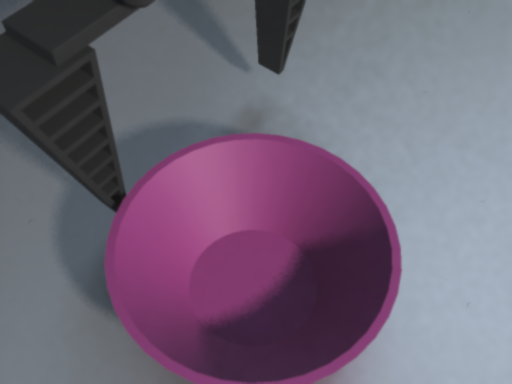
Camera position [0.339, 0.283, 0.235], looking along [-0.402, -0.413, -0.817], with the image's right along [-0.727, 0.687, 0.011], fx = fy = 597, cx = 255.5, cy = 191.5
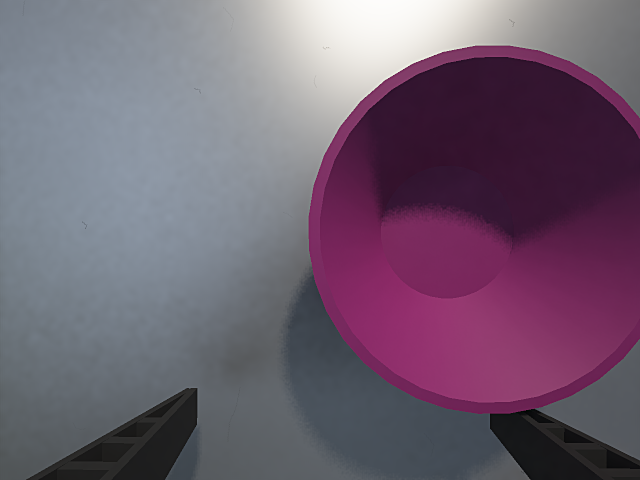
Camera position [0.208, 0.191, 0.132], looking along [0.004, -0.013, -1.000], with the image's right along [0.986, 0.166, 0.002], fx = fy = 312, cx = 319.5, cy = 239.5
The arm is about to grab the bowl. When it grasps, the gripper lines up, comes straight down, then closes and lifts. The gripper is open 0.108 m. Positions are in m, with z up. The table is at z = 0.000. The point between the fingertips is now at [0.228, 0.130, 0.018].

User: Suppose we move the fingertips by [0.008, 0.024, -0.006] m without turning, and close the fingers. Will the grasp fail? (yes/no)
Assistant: yes
